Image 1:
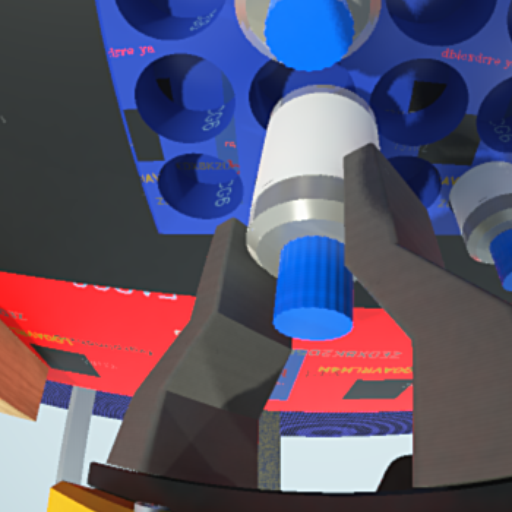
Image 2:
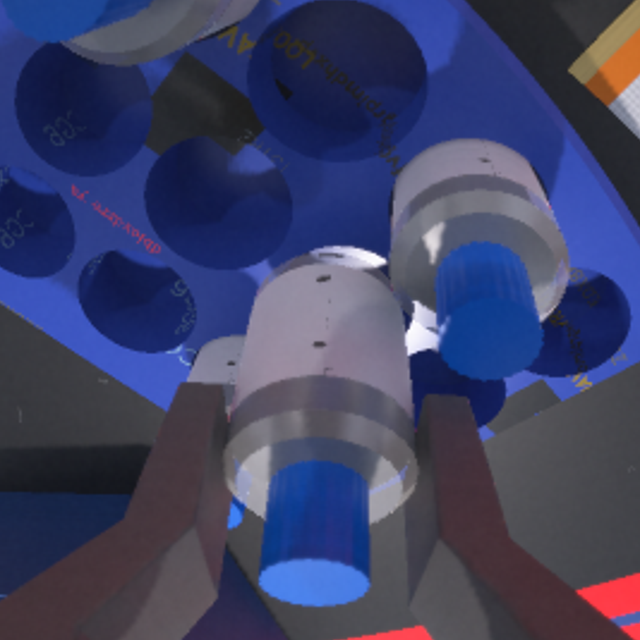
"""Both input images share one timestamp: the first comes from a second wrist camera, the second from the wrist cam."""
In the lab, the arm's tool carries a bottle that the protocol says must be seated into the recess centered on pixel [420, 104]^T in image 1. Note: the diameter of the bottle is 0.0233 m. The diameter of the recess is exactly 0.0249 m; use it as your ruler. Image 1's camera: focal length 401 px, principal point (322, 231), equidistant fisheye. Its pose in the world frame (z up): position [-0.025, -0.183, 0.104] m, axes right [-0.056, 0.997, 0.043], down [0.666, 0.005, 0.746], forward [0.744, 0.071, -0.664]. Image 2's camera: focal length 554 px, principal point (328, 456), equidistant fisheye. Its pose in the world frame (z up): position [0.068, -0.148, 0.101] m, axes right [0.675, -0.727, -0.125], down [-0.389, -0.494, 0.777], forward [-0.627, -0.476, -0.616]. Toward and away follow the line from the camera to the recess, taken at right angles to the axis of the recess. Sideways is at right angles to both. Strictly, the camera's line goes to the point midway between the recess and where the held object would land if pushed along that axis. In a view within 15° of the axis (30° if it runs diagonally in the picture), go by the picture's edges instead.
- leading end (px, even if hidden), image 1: (323, 124)
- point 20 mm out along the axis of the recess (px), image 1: (442, 155)
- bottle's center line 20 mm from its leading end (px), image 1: (319, 189)
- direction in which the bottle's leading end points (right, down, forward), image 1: [0.03, -0.78, 0.62]
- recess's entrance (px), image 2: (216, 206)
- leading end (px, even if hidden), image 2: (328, 308)
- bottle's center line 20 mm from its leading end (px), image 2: (323, 397)
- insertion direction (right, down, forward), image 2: [0.12, -0.78, 0.62]
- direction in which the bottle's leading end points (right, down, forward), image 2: [0.03, -0.78, 0.62]
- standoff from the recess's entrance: 0.71 cm
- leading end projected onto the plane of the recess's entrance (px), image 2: (333, 283)
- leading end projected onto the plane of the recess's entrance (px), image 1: (321, 108)
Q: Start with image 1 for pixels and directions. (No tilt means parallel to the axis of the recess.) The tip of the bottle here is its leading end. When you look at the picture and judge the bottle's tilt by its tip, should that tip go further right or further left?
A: The tip should go further left.
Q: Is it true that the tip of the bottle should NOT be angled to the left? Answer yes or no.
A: no
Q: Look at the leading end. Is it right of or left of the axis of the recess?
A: left
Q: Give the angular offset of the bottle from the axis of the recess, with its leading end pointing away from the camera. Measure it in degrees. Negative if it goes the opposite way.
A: -2
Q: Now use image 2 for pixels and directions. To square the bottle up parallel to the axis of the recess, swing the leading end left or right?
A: right
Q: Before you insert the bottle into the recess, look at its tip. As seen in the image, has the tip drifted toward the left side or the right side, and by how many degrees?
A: The left side, 5 degrees
